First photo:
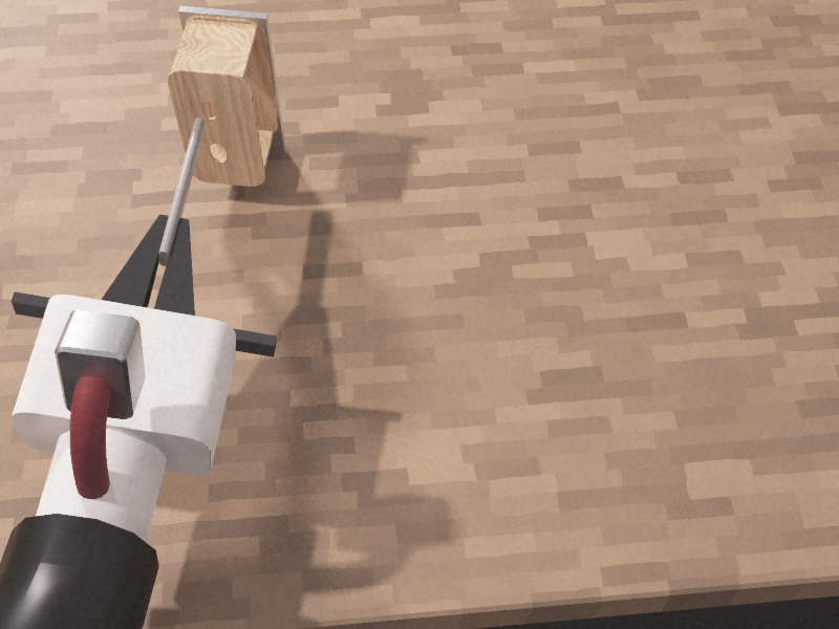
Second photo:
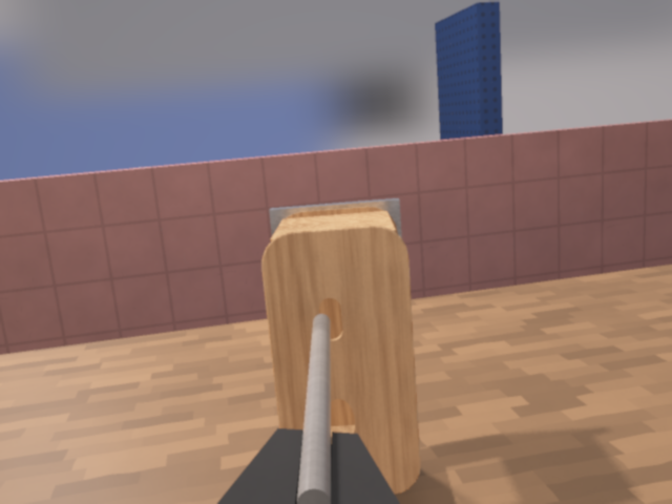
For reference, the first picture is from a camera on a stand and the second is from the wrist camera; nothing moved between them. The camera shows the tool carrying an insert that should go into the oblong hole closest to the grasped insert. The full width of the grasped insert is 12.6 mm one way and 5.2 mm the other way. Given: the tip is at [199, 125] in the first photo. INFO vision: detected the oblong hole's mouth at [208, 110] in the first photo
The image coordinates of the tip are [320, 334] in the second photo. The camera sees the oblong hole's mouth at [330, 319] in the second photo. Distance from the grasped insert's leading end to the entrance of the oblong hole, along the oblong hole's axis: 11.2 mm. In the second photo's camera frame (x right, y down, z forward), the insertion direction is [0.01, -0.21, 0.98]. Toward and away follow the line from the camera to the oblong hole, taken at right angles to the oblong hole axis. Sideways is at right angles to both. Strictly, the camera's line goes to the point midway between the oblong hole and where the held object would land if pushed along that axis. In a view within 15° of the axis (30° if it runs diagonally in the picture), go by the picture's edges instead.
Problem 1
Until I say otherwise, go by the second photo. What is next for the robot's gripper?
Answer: Turn the insert 9 degrees counterclockwise, as seen from its tail end. Move the insert 3 mm right and 1 mm toward the camera. Then push it straight in.
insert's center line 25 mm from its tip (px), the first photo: [190, 159]
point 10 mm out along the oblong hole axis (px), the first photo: [205, 123]
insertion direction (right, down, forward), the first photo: [0.11, -0.83, 0.54]
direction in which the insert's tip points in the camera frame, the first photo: [0.08, -0.82, 0.56]
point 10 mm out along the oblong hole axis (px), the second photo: [330, 330]
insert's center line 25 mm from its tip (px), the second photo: [319, 364]
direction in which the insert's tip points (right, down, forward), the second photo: [-0.01, -0.19, 0.98]
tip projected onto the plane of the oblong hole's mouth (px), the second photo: [322, 322]
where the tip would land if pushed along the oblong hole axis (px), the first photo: [204, 110]

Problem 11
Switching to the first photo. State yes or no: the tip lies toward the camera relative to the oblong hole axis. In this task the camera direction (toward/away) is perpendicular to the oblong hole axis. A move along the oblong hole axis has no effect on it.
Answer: no

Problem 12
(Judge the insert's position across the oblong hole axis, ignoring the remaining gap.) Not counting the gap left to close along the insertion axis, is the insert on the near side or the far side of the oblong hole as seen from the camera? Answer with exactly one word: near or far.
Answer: far
